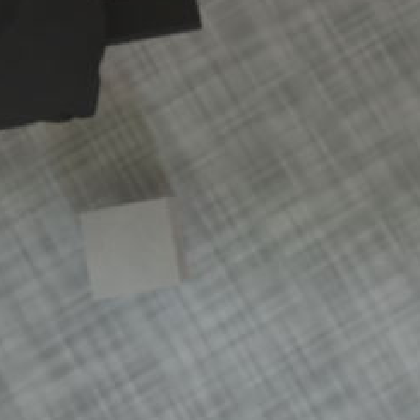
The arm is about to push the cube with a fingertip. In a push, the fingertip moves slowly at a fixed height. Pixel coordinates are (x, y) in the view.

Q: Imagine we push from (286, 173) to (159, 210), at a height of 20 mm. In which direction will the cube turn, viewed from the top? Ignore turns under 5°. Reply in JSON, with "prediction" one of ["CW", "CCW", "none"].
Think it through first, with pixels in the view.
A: In the view, it goes mostly left.
The center of mass is at (136, 246).
The push's line passes above the center of mass.
Pushing left, above the center of mass, turns it counterclockwise.
Answer: {"prediction": "CCW"}
